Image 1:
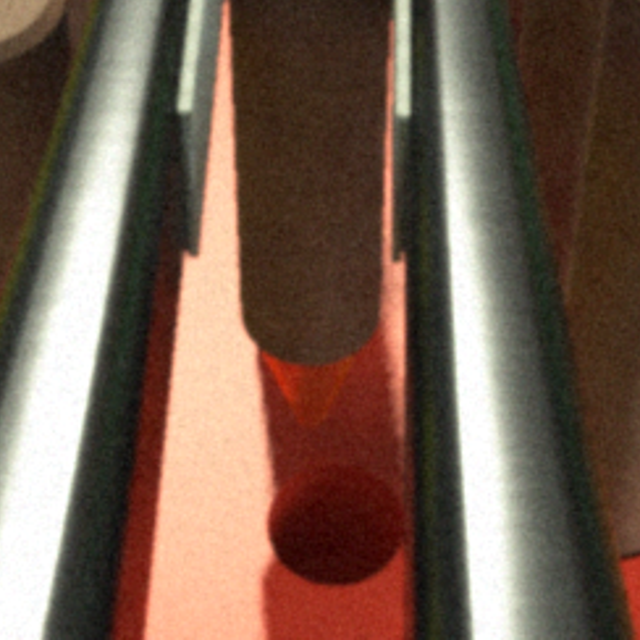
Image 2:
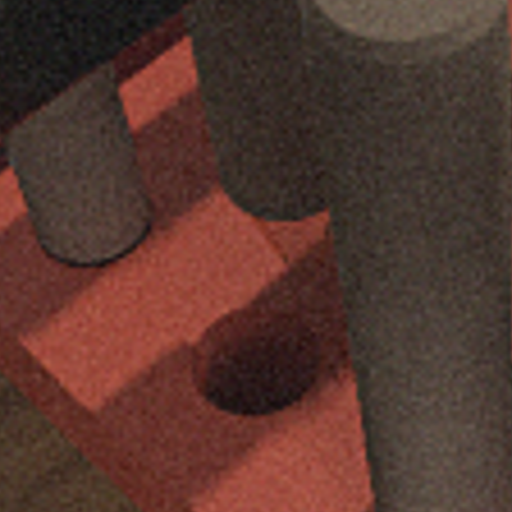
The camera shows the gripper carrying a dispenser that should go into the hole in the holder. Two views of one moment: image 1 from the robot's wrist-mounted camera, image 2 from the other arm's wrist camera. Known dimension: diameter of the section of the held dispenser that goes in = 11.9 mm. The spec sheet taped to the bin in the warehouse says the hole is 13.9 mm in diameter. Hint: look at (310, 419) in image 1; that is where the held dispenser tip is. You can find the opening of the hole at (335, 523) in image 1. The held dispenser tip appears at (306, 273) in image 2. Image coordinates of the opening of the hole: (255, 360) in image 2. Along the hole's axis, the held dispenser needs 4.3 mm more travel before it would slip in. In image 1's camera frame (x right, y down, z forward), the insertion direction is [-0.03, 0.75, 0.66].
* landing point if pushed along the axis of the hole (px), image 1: (310, 443)
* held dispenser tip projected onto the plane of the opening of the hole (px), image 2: (310, 296)
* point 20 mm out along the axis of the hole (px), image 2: (229, 249)
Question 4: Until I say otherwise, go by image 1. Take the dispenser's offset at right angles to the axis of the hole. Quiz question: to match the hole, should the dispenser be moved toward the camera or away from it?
Toward it
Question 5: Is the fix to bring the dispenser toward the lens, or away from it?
Toward the lens, 9.4 mm.
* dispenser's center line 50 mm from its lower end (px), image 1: (310, 73)
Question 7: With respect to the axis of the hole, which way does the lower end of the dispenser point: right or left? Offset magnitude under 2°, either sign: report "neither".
neither
